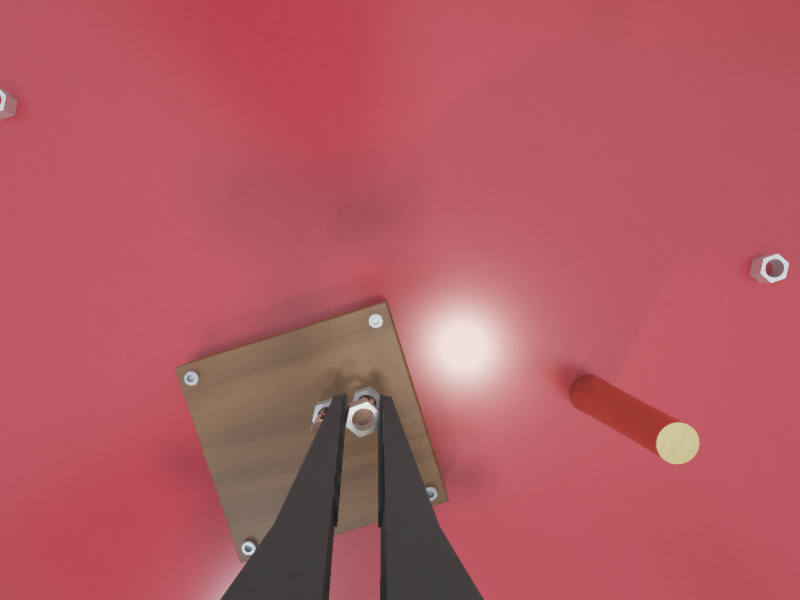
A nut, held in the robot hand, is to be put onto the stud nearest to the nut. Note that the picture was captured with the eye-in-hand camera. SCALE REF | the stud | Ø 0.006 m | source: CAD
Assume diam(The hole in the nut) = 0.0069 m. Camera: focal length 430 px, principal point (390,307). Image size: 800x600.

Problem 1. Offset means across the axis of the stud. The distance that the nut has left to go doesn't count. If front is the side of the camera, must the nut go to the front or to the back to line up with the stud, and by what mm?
To the back, 0.9 mm.
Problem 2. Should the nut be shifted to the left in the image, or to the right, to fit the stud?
It should be shifted to the right.
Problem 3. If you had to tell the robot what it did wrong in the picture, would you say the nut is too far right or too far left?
I'd say it's too far left.
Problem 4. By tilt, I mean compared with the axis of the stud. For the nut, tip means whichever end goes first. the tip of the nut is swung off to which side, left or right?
left
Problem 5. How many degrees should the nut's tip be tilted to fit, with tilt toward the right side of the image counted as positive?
12°
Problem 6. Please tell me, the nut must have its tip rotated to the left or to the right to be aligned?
To the right.
